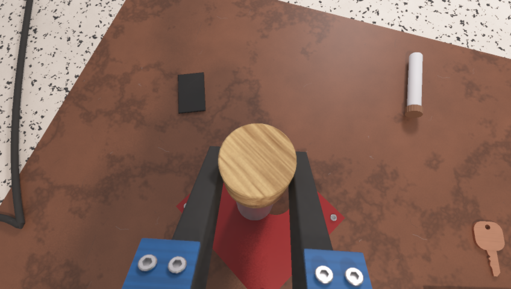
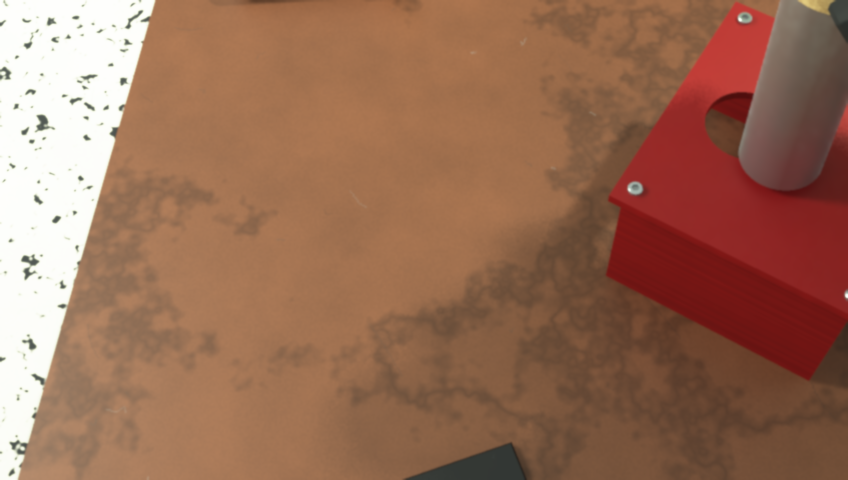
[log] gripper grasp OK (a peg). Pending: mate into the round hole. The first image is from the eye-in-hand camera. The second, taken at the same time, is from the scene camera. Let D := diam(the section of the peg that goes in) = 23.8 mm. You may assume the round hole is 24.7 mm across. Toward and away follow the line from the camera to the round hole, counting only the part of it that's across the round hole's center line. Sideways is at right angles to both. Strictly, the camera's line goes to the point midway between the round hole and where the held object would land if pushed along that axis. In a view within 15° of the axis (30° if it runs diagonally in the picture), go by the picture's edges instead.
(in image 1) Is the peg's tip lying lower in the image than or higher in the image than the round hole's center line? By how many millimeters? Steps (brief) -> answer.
Bottom at (254, 202), round hole at (275, 196)
Gap along the axis ≈ 2.1 mm
Pushed straight in, it lands at (254, 202)
Its miss has a component of 6.2 px toward the bottom of the picture
Scale that way ≈ 1.47 px/mm
Offset = 6.2 / 1.47 = 4.2 mm
Final answer: 4.2 mm lower
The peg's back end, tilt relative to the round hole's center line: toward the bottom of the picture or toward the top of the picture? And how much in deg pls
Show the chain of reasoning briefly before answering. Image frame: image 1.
Bottom at (254, 202)
50 mm back along its center line: (255, 186)
If it were straight, that would be at (251, 188)
The difference has a component of 2.0 px toward the top of the picture
At about 1.91 px/mm, that's 2.0 / 1.91 = 1.0 mm
Its back end leans asin(1.0 / 50) = 1° that way, so its bottom points toward the bottom of the picture
Final answer: 1° up
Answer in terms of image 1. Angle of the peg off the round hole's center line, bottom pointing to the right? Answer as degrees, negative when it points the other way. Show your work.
Bottom at (254, 202)
50 mm back along its center line: (255, 186)
If it were straight, that would be at (251, 188)
The difference has a component of 4.2 px to the right
At about 1.92 px/mm, that's 4.2 / 1.92 = 2.2 mm
Its back end leans asin(2.2 / 50) = 3° that way, so its bottom points to the left
Final answer: -3
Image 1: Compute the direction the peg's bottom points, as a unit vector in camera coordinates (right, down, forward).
[-0.01, 0.35, 0.94]
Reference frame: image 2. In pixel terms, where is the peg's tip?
(780, 156)
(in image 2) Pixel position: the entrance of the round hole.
(747, 125)
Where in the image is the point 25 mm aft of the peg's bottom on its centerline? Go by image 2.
(799, 101)
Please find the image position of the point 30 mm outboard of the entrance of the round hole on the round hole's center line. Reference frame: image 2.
(769, 60)
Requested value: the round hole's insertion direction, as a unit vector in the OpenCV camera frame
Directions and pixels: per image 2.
[0.03, 0.50, 0.86]
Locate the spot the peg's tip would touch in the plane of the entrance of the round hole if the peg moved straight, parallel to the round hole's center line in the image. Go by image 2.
(779, 160)
